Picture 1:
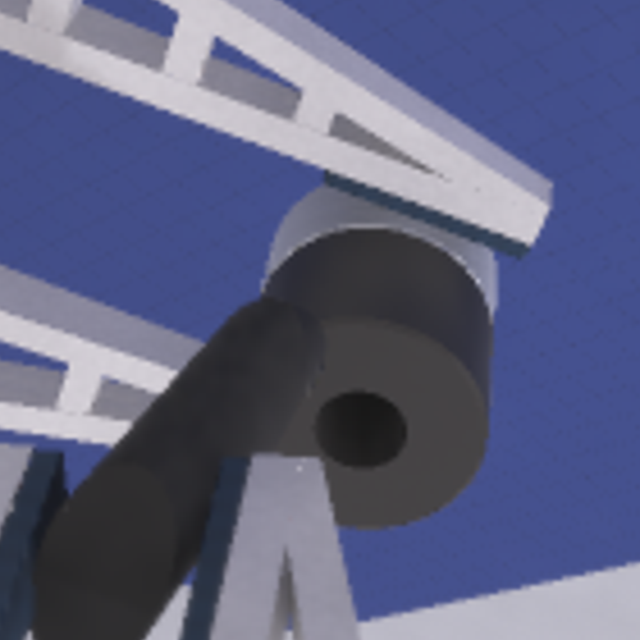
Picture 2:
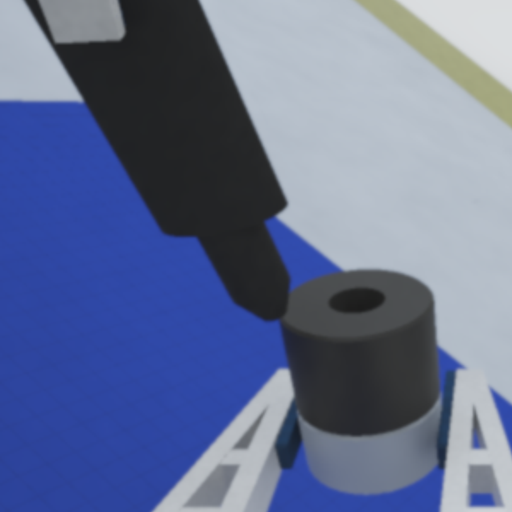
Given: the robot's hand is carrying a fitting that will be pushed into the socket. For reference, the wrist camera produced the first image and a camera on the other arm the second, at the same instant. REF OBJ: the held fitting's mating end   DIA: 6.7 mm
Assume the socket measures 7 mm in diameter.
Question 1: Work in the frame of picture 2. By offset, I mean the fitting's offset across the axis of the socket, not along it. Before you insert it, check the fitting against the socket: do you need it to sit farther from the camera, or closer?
Farther
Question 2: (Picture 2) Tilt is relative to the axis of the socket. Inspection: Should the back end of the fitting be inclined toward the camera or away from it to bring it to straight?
The back end should be inclined 8° away from the camera.
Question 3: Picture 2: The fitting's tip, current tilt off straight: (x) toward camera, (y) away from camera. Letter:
y
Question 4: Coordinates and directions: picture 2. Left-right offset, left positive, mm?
10 mm
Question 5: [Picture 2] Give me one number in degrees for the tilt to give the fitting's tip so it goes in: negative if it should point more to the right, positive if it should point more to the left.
+12°
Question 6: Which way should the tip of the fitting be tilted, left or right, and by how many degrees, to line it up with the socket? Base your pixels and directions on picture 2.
Left, 12 degrees
